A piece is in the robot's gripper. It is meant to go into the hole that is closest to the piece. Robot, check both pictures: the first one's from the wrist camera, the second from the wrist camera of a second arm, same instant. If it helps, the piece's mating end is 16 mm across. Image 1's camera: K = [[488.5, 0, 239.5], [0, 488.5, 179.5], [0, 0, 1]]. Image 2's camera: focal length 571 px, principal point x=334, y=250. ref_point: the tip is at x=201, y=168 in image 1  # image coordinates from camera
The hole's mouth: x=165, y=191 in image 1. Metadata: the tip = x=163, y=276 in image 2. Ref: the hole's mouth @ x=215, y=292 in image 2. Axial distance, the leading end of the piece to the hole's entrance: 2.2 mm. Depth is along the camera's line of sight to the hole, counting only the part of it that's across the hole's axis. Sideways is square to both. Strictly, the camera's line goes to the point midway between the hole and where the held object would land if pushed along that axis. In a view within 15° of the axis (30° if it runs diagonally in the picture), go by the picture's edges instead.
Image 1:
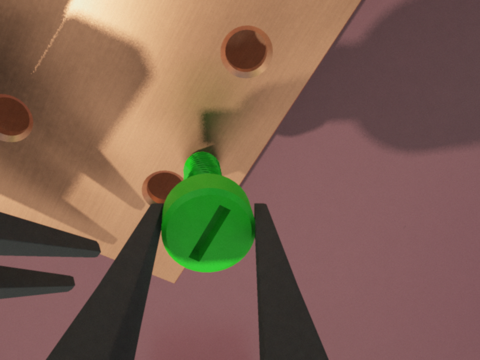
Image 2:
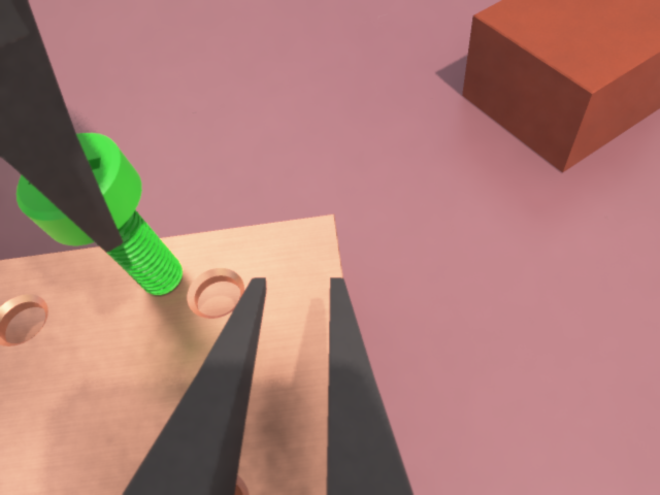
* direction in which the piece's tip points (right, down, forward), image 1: [-0.11, -0.37, 0.92]
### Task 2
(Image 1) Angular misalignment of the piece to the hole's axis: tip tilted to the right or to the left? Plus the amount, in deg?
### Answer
left, 1 deg
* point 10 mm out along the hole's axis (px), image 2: x=208, y=277
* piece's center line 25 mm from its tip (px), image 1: x=204, y=190
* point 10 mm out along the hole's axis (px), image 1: x=163, y=202
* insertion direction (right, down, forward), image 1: [-0.07, -0.47, 0.88]
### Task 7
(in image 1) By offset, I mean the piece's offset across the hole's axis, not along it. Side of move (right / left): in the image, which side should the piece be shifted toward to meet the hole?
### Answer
Left
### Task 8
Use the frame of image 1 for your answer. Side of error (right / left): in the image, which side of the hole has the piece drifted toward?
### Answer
Right
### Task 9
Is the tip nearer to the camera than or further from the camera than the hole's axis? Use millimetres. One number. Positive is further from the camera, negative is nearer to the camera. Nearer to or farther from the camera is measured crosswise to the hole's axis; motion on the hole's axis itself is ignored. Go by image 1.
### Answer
-14
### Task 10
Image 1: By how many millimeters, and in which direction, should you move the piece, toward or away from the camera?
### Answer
14 mm away from the camera
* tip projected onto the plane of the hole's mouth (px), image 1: x=201, y=166
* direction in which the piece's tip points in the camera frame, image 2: [0.19, 0.52, 0.83]
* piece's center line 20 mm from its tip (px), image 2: x=136, y=247
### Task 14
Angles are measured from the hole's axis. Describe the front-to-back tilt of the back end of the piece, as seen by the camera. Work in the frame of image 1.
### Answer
Leaning toward the camera
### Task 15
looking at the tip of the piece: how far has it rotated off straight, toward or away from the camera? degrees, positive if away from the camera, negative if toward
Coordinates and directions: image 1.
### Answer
+7°
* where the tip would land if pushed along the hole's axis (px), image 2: x=165, y=279
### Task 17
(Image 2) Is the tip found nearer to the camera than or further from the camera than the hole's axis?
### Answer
further
